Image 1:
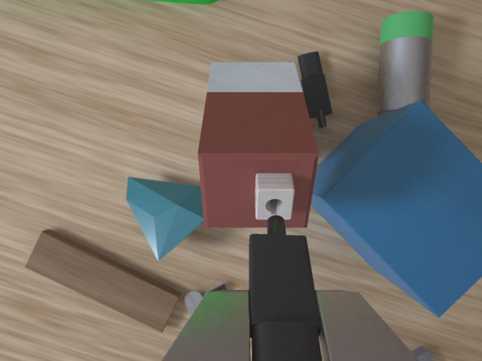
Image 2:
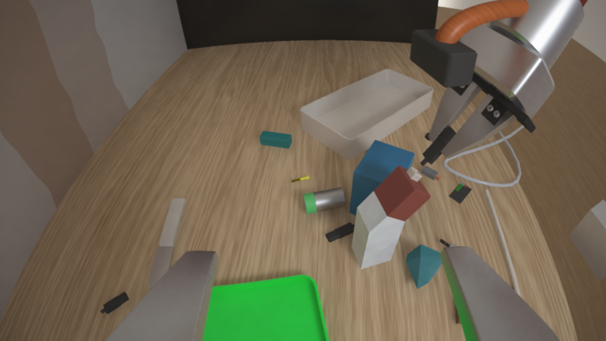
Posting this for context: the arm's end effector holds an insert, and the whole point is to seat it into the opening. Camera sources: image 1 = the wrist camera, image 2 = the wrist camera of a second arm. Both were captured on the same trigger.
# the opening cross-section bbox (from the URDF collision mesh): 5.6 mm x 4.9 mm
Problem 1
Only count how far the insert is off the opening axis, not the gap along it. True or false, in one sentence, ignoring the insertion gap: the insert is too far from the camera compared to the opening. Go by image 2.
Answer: False, it is not too far from the camera.

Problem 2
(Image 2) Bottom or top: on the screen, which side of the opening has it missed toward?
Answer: top

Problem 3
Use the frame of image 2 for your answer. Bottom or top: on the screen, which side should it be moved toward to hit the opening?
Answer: bottom

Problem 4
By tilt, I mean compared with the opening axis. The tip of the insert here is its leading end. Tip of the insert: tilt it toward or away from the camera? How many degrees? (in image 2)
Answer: Toward, 1.5°

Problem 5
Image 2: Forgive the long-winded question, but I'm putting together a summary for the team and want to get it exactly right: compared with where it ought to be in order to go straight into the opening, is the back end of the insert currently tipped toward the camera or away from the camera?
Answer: Toward

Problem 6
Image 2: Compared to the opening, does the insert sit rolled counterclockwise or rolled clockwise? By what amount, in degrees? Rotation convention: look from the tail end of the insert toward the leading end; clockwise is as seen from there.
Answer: Clockwise, 1.8 degrees

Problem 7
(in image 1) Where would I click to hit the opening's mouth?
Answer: (274, 205)

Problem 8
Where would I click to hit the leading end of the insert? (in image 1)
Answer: (275, 221)

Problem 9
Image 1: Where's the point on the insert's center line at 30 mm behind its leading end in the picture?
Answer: (285, 338)

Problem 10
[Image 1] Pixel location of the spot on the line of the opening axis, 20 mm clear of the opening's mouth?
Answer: (280, 267)

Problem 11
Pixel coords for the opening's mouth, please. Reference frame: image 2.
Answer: (416, 171)

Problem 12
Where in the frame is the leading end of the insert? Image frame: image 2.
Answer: (421, 164)

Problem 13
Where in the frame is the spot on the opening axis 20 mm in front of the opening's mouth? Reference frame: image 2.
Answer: (431, 155)

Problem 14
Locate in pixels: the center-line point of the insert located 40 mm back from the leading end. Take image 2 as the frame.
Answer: (452, 132)

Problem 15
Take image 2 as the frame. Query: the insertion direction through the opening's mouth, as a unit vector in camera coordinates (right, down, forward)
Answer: [-0.56, 0.69, 0.46]

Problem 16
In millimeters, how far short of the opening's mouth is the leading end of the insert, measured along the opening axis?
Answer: 8.3 mm

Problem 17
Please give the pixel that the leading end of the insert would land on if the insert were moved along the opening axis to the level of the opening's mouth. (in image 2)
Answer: (415, 171)

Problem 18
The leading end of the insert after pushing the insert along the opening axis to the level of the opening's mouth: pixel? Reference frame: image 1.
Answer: (273, 198)

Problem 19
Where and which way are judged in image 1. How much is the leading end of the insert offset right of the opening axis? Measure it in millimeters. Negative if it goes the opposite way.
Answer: -0.1

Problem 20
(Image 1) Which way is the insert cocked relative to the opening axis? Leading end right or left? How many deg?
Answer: Right, 0.7 degrees
